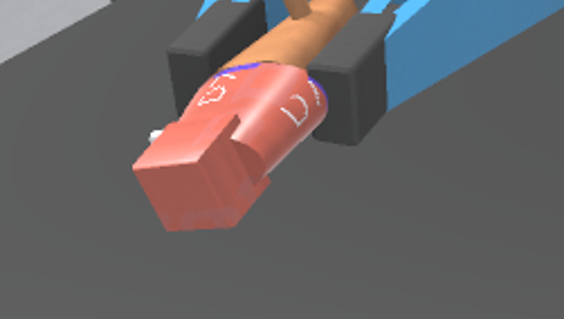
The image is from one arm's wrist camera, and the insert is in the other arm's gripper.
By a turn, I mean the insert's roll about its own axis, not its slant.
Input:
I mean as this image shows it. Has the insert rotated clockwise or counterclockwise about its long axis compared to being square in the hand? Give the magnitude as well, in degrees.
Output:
Counterclockwise, 17 deg
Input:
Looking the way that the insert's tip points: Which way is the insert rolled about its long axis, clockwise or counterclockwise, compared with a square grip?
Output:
Clockwise
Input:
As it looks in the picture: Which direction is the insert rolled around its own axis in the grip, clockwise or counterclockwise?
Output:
Counterclockwise
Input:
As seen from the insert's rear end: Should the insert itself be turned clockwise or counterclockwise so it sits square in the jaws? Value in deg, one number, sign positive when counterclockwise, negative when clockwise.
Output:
+17
